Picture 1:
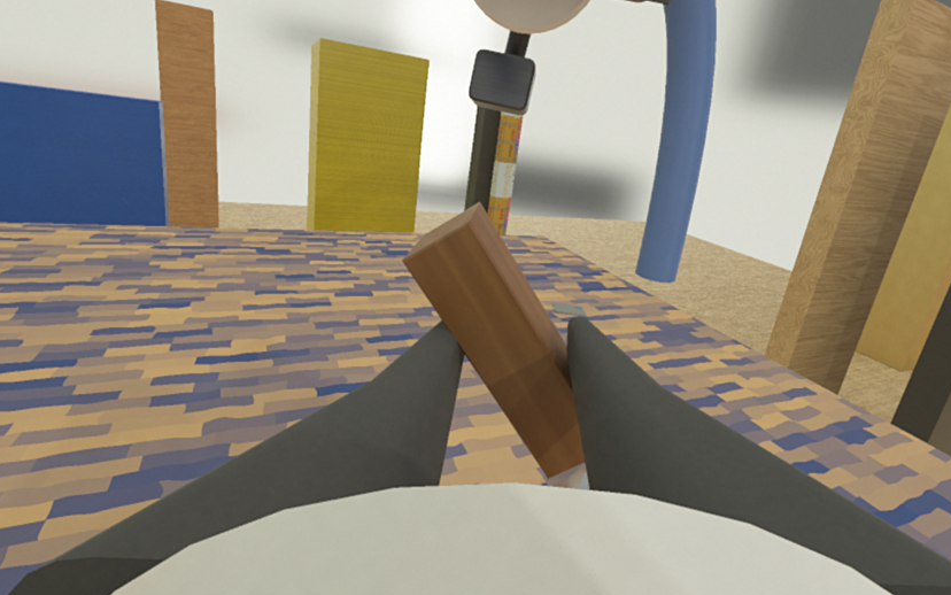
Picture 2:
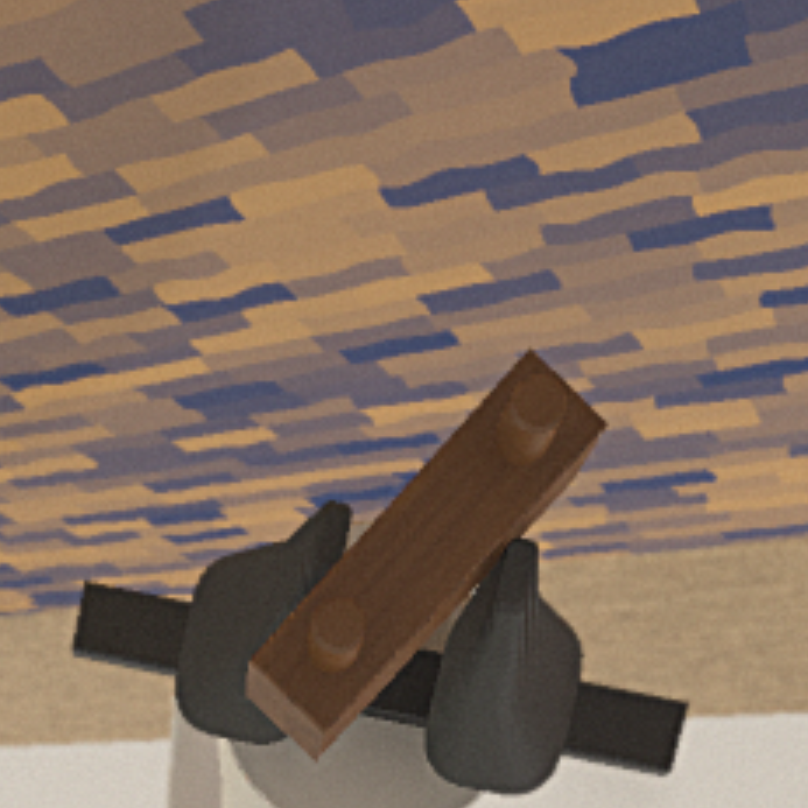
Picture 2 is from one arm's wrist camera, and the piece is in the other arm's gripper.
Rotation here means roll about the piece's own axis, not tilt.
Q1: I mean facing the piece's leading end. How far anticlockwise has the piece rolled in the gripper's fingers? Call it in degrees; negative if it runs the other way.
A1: -31
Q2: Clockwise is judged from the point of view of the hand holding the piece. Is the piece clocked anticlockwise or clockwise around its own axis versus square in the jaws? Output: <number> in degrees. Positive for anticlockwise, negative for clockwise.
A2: 31
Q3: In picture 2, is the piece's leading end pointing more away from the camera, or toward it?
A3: toward
